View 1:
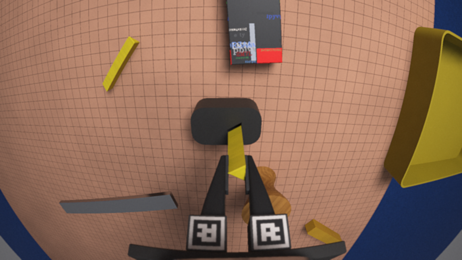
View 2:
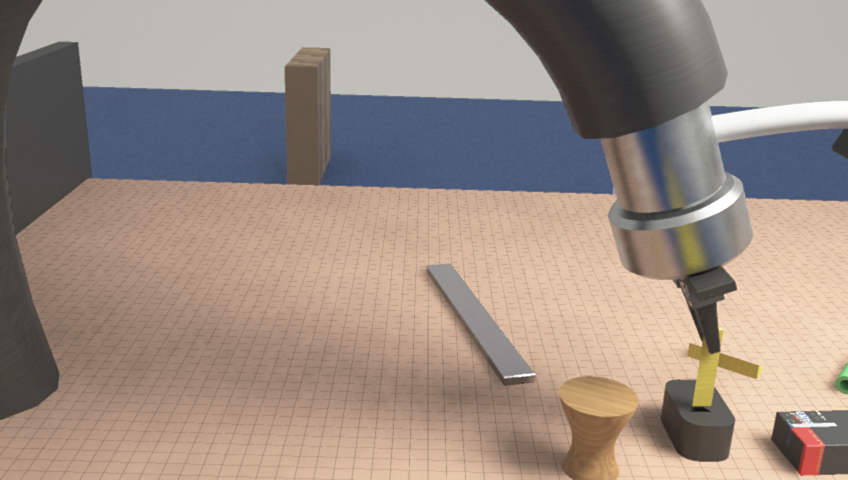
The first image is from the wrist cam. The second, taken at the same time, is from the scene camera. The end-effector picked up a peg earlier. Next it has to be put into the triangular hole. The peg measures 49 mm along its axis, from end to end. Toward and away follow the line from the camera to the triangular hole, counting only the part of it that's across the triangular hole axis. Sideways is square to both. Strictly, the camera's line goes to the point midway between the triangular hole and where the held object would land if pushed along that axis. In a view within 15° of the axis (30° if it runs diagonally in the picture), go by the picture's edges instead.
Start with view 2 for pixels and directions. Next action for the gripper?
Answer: It's lined up and straight, so push it straight in.
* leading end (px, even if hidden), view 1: (236, 131)
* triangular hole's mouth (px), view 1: (236, 130)
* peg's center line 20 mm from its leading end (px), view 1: (237, 145)
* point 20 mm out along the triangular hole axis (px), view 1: (237, 143)
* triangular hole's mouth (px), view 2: (699, 408)
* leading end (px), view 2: (699, 404)
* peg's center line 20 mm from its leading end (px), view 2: (704, 373)
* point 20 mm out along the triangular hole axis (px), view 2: (704, 377)
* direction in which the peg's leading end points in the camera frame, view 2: [-0.03, 0.94, 0.35]
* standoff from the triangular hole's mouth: 2.9 mm
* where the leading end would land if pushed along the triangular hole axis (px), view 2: (699, 408)
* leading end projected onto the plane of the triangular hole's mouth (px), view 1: (236, 130)
